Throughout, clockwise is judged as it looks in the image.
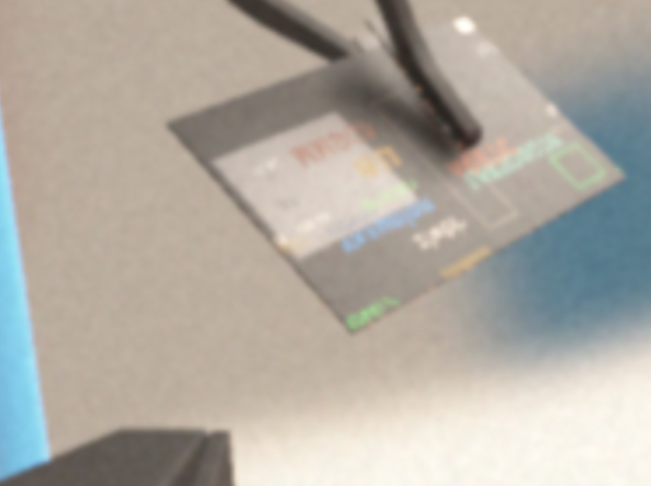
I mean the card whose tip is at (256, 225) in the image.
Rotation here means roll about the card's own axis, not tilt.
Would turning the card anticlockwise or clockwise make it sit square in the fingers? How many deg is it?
9° clockwise
